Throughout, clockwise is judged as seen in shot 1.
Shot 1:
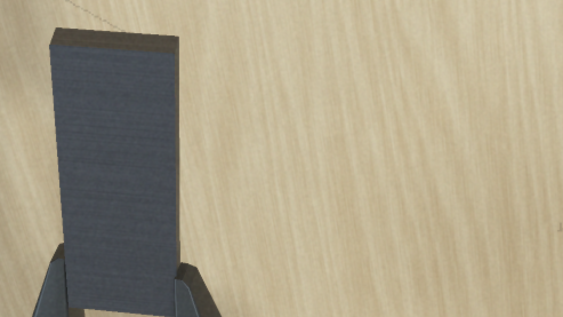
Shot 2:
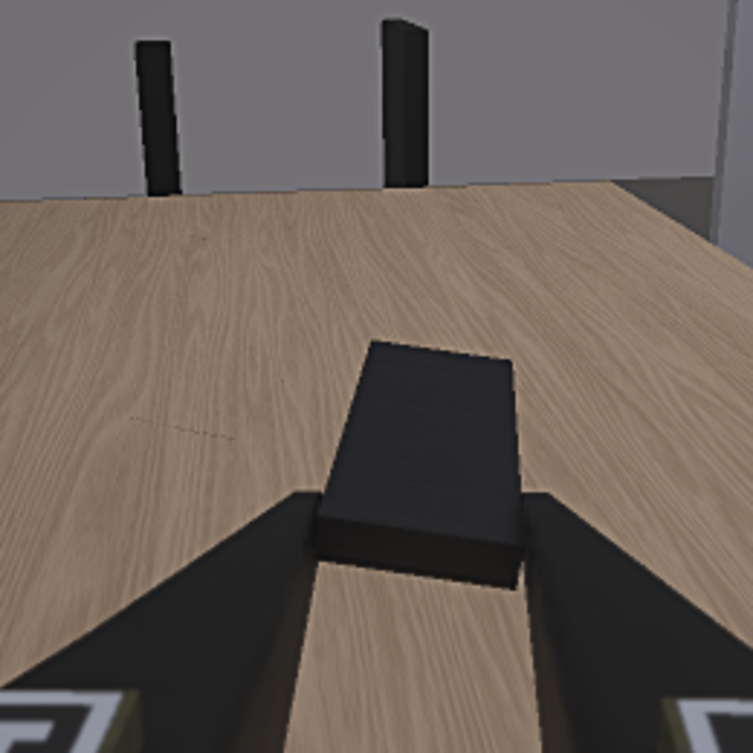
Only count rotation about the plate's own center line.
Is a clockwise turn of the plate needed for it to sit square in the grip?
Yes

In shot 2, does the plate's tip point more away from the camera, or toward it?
Away
